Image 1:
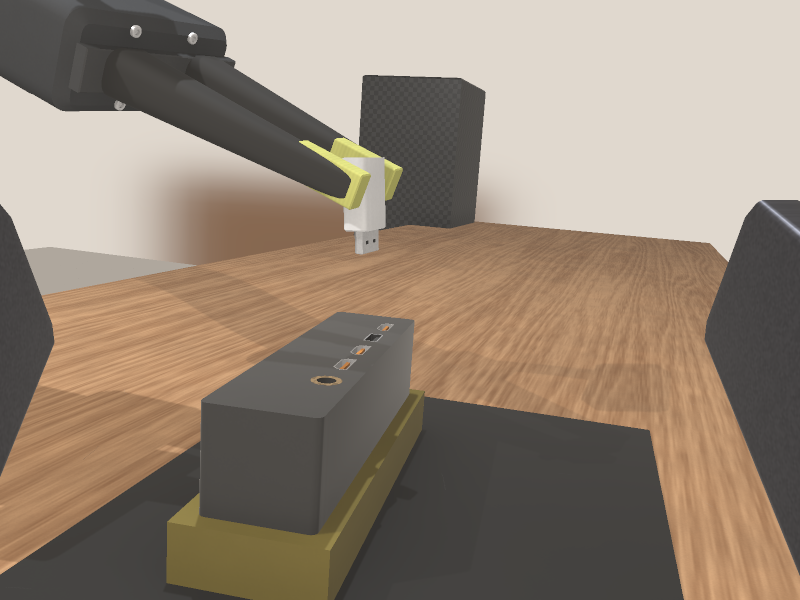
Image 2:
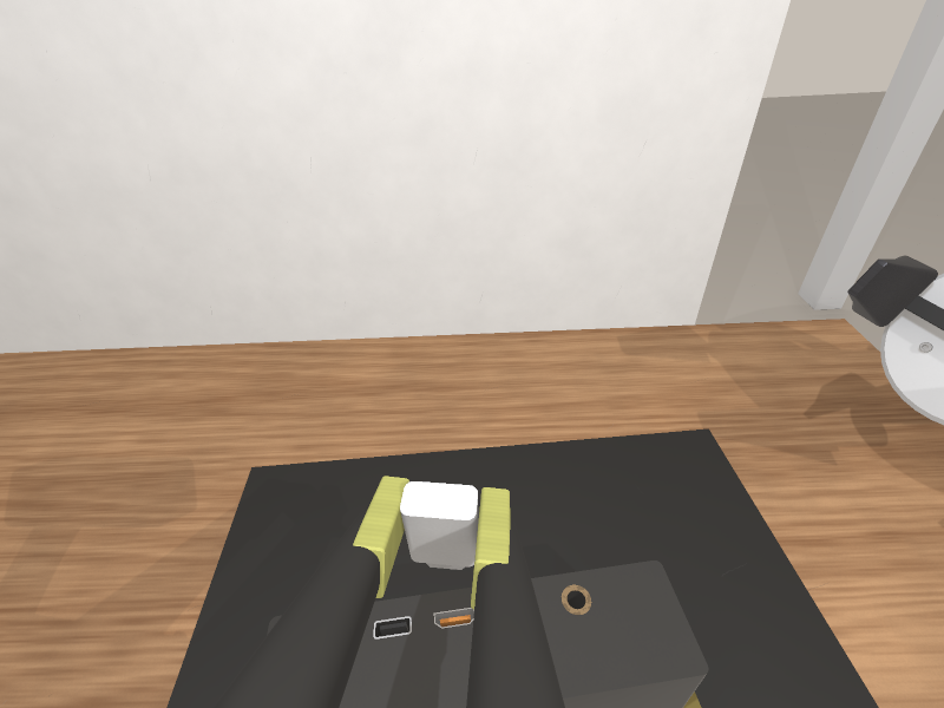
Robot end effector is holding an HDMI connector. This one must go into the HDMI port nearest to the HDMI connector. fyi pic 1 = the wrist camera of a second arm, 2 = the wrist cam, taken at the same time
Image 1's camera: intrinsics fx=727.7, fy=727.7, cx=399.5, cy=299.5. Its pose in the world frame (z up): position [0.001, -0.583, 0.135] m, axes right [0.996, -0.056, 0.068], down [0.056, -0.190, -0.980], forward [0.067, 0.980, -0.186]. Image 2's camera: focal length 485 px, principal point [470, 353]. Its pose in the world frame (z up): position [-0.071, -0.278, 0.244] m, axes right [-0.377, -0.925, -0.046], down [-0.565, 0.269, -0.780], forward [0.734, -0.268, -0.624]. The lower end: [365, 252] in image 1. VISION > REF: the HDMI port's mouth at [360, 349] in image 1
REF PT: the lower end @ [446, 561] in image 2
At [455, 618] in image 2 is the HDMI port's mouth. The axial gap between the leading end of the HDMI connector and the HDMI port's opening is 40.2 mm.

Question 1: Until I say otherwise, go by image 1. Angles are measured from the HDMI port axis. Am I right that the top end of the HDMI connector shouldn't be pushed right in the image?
No

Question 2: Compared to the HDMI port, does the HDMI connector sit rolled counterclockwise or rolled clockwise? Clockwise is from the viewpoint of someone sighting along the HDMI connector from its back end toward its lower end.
Clockwise
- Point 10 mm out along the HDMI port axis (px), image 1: [361, 325]
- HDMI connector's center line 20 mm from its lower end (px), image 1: [364, 201]
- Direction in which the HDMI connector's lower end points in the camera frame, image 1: [0.02, 0.98, 0.19]
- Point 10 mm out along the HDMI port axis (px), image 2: [453, 605]
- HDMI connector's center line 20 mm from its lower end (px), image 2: [442, 531]
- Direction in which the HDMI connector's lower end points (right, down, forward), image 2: [0.02, 0.73, 0.68]
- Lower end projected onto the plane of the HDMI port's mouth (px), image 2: [455, 618]
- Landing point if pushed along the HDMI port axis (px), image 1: [360, 349]

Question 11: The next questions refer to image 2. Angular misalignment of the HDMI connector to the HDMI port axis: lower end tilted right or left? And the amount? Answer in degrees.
1 degree left
